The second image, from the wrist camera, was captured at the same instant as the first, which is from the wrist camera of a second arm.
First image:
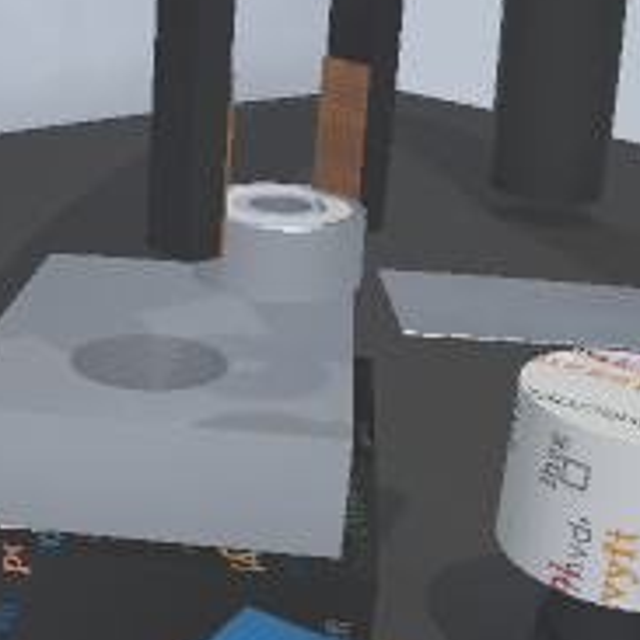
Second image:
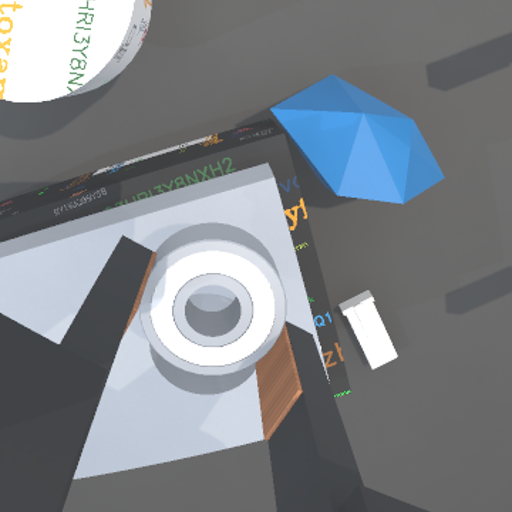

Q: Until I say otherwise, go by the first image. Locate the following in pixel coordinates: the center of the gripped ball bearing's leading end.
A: (276, 274)
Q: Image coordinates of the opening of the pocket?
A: (149, 361)
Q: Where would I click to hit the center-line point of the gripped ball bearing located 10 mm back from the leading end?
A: (279, 219)
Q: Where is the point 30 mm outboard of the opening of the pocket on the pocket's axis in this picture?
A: (154, 206)
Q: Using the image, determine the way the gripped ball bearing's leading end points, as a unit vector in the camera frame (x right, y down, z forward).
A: [-0.01, 0.89, 0.46]
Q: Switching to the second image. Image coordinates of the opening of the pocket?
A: (206, 346)
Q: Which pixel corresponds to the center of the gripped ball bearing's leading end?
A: (211, 288)
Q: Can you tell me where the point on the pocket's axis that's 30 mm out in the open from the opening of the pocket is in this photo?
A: (202, 406)
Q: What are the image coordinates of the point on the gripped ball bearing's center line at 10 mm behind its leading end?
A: (212, 305)
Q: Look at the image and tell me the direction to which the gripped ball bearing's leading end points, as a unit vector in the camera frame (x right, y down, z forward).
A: [-0.02, -0.26, 0.97]
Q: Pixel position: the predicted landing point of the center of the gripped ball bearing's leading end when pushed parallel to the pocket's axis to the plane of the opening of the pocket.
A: (213, 257)
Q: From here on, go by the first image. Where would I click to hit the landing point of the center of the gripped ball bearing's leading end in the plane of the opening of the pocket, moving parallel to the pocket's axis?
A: (268, 388)
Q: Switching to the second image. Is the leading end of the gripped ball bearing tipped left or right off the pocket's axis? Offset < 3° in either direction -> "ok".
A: ok
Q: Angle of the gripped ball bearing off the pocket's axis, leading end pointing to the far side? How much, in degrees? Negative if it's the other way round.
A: 0
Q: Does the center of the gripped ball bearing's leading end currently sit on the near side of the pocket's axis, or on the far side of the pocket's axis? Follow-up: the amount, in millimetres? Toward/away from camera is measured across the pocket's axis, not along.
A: near side, 24.6 mm
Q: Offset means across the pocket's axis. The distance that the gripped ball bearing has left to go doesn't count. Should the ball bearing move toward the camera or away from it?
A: away
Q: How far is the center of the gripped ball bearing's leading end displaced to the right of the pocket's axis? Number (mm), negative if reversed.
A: 0.6
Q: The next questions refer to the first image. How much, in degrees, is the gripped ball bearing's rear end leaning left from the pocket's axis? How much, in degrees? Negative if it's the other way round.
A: 1
